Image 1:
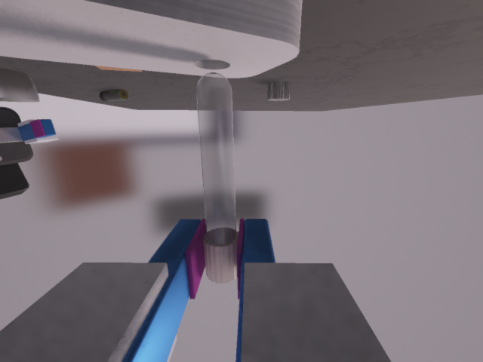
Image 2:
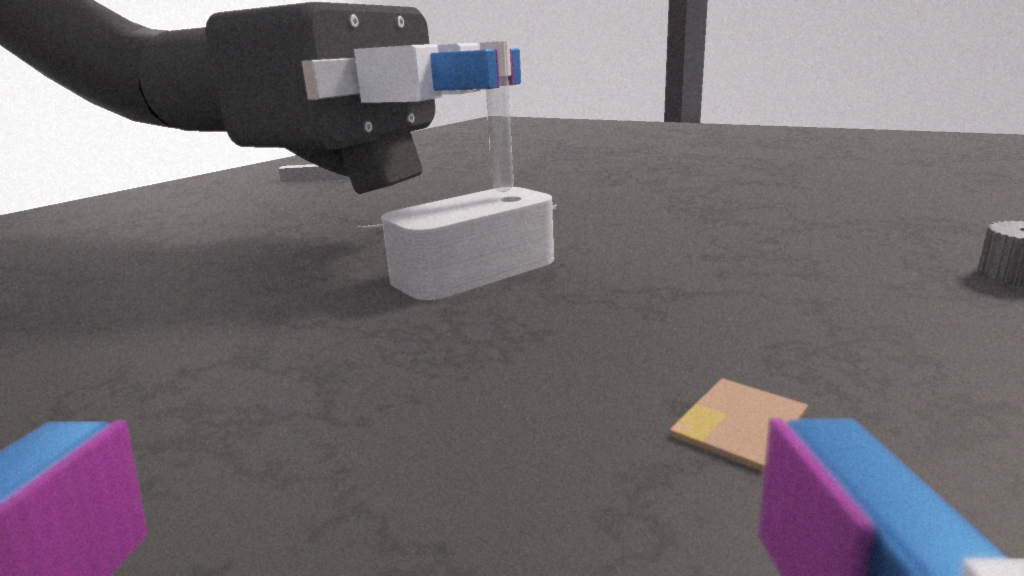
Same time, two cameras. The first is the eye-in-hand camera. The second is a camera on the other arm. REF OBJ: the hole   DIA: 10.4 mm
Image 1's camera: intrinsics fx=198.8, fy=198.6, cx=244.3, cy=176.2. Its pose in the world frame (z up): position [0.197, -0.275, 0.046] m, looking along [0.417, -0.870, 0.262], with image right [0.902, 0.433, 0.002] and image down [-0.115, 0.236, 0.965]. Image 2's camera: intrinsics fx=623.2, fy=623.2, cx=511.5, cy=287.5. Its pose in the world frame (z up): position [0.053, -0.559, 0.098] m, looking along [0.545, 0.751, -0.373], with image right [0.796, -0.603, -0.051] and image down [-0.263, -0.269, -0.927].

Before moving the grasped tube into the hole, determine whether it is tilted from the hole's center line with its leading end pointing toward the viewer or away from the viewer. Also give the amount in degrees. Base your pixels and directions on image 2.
1 deg toward
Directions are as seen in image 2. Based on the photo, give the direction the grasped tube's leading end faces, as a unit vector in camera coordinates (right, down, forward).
[0.05, 0.93, 0.36]
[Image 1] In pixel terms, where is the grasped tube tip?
(213, 73)
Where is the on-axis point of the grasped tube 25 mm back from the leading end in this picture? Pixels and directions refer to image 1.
(217, 163)
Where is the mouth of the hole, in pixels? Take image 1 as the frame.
(212, 65)
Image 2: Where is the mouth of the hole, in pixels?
(510, 199)
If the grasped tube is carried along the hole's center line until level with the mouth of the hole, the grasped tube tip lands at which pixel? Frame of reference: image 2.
(503, 198)
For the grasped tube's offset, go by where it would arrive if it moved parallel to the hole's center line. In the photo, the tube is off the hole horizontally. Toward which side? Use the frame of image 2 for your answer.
The left side
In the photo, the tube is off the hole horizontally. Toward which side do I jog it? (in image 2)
The right side
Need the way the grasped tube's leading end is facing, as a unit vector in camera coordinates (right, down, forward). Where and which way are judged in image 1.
[-0.02, -0.97, -0.25]
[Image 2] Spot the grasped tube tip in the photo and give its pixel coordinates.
(503, 191)
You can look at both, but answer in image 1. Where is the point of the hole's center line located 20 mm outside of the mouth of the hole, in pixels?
(215, 135)
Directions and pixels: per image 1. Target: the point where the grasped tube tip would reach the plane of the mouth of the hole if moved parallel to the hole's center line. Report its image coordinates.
(212, 61)
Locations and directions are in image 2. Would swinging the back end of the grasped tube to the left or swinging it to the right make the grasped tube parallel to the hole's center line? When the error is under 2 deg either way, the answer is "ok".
ok
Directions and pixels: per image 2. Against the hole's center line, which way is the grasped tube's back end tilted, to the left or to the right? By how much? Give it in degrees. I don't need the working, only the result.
0 deg
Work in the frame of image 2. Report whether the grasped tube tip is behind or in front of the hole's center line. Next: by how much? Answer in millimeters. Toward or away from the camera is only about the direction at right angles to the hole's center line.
2 mm behind
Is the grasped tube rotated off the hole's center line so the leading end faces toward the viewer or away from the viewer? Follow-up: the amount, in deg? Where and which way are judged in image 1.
1 deg away
